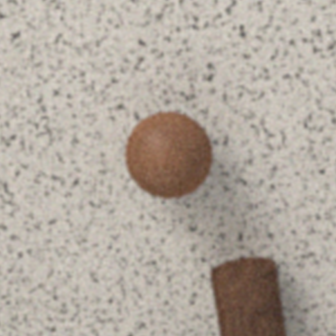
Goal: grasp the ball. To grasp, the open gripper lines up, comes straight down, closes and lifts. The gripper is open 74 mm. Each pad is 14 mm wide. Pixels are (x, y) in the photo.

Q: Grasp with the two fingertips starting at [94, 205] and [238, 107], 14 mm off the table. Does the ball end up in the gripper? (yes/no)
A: yes
